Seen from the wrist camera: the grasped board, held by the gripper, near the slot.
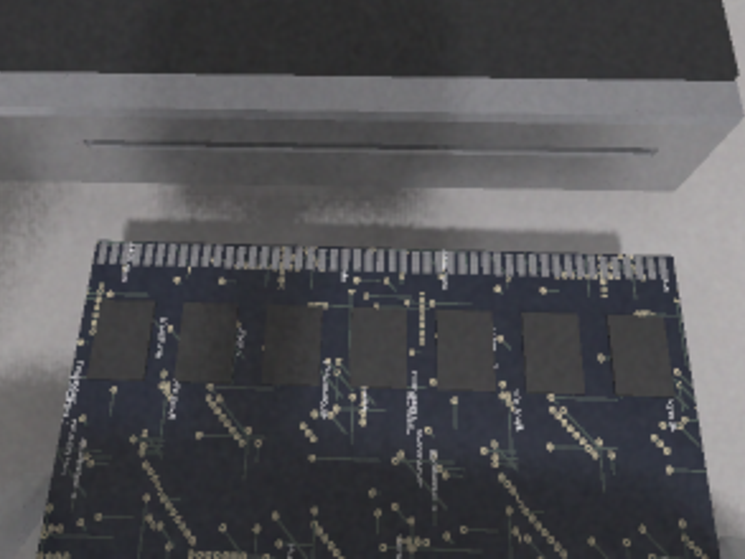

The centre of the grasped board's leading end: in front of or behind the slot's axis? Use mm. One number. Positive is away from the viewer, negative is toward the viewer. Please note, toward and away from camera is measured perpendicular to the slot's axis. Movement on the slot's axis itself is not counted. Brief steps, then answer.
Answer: Leading end at (382, 248), slot at (368, 148)
Gap along the axis ≈ 16.5 mm
Pushed straight in, it lands at (383, 156)
Its miss has a component of 8.0 px away from the viewer
Scale that way ≈ 1.9 px/mm
Offset = 8.0 / 1.9 = 4.2 mm
So: 4.2
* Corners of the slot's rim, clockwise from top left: (89, 140), (651, 149), (646, 156), (95, 147)
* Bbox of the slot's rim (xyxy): [89, 140, 651, 156]
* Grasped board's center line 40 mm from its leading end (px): (377, 524)
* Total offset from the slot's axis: 5.0 mm
